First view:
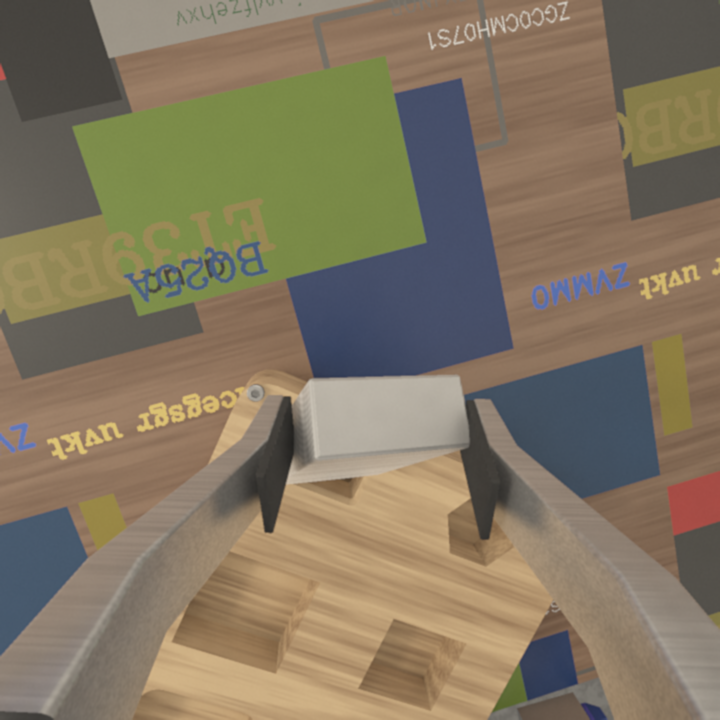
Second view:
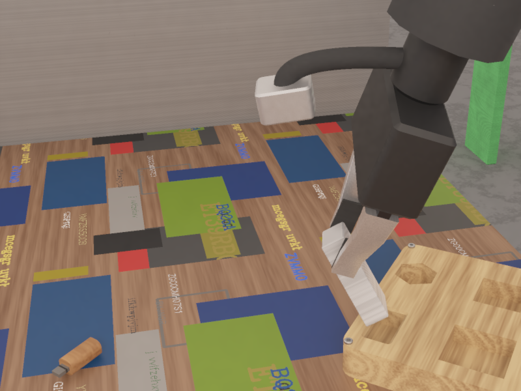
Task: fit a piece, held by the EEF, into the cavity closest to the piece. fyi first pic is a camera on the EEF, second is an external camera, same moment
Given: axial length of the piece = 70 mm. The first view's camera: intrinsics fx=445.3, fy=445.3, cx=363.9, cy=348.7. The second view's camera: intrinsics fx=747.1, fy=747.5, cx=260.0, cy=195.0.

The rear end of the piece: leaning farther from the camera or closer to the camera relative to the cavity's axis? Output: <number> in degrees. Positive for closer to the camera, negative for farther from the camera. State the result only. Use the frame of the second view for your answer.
-10
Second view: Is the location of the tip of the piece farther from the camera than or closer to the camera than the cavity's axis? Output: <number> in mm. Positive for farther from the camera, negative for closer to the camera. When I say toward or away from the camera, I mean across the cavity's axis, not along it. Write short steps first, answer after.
The second view: tip at (376, 311), cavity at (385, 323)
The first view: tip at (325, 454), cavity at (316, 462)
Let g be the gap along the axis, d the offset away from the second view's camera, and s the offset to the right in the second view
s ≈ -7.4 mm
In the second view it looks 8.6 mm out along the axis: 0.8 g + 0.6 d = 8.6
In the first view it looks 3.4 mm across the axis (right is positive): 0.99 d - 0.13 s = 3.4
Solving: g = 8.9 mm, d = 2.5 mm
Answer: 2.5
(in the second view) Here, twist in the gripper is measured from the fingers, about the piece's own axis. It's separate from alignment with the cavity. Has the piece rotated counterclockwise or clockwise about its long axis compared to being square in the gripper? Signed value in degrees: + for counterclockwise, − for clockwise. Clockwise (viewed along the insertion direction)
9
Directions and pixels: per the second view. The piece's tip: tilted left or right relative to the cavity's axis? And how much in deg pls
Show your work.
Tip at (376, 311)
50 mm back along its center line: (345, 256)
If it were straight, that would be at (379, 255)
The difference has a component of 34.9 px left
At about 1.36 px/mm, that's 34.9 / 1.36 = 25.7 mm
Its rear end leans asin(25.7 / 50) = 31° that way, so its tip points right
Answer: Right, 31°
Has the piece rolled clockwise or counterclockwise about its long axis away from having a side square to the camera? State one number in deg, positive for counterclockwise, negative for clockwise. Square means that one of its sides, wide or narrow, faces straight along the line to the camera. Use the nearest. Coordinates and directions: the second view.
-9
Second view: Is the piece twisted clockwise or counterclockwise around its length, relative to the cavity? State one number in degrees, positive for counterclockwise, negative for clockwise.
26
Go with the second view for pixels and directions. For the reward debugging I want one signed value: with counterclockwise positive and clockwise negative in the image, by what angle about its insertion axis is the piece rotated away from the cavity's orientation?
26°
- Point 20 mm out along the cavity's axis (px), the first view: (317, 486)
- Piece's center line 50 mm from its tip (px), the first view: (368, 429)
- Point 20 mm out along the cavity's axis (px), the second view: (386, 302)
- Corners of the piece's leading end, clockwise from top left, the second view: (365, 306), (384, 297), (387, 316), (367, 326)
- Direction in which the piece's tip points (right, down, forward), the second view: [0.49, 0.85, 0.17]
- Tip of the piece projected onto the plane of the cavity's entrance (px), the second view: (375, 321)
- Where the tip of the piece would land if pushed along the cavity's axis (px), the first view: (325, 445)
